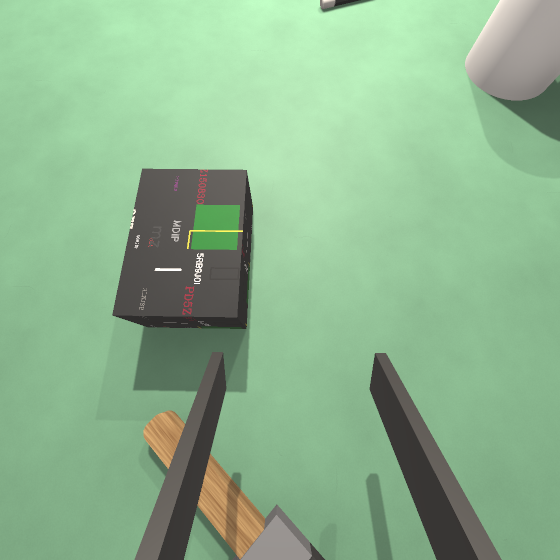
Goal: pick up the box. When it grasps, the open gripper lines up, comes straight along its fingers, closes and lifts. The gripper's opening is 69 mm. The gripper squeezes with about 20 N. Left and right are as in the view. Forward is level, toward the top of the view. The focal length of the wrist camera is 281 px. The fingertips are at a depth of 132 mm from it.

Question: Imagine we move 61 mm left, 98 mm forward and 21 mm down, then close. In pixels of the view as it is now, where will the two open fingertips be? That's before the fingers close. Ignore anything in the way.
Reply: (146, 212) and (252, 212)

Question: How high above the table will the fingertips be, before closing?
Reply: 39 mm

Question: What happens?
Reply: A finger hits the box on the way in.

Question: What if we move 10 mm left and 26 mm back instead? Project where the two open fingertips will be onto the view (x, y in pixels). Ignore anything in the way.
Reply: (199, 432) and (355, 433)
